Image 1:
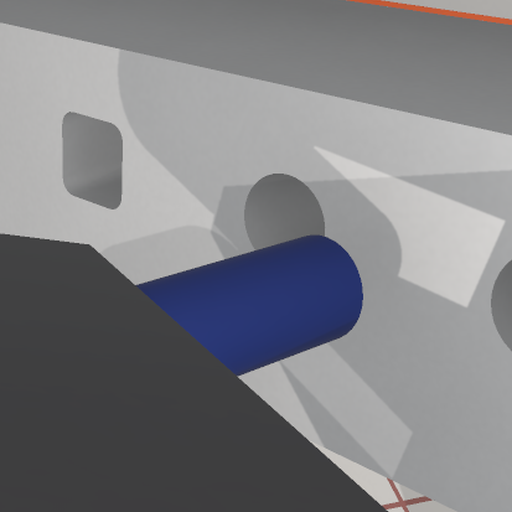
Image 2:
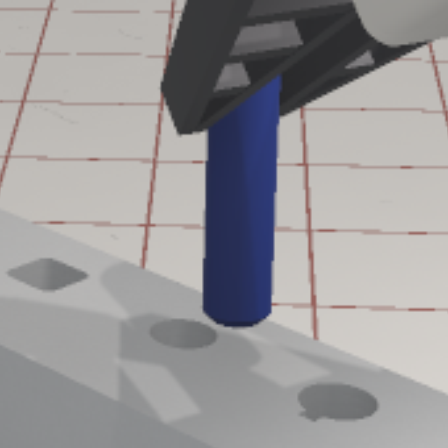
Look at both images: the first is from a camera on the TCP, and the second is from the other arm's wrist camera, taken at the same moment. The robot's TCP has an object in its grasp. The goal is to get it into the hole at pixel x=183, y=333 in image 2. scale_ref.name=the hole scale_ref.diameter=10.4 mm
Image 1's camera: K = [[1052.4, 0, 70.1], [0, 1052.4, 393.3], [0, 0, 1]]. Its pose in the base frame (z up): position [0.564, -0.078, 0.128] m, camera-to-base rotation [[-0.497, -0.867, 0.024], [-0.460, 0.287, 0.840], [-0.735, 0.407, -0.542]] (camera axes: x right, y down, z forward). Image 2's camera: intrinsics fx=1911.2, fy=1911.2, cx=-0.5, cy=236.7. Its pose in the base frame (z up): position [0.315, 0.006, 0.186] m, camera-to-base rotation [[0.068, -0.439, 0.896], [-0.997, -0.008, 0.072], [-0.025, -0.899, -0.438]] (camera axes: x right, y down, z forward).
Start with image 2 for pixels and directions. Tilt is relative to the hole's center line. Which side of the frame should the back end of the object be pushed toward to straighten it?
Right
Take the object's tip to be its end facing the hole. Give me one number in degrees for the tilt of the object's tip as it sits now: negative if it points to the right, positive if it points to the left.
-3°
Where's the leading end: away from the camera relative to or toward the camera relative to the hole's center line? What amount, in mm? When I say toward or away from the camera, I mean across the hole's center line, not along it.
7.8 mm toward
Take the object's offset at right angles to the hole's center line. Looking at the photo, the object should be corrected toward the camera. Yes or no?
No
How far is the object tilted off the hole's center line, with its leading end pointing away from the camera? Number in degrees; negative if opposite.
-5
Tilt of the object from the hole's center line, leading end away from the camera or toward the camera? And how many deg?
5 degrees toward
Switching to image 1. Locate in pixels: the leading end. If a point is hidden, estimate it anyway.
(329, 284)
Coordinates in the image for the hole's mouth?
(283, 223)
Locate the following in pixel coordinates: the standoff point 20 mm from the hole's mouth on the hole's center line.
(149, 276)
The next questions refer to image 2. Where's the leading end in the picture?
(236, 319)
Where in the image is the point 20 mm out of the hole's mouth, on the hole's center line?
(192, 212)
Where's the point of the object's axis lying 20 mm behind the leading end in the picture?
(240, 188)
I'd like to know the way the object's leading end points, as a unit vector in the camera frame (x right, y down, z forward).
[0.01, 0.95, 0.31]
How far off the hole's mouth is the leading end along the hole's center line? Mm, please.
6.8 mm
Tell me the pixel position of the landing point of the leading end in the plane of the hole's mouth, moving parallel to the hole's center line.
(232, 360)
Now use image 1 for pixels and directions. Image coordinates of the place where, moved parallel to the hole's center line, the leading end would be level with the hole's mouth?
(370, 265)
